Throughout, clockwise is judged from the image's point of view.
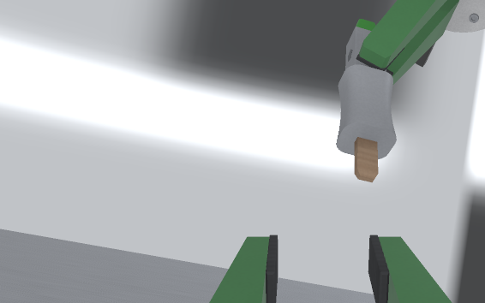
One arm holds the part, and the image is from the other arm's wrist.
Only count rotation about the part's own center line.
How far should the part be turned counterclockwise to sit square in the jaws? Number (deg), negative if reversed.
+4.8
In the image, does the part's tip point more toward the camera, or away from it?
Toward
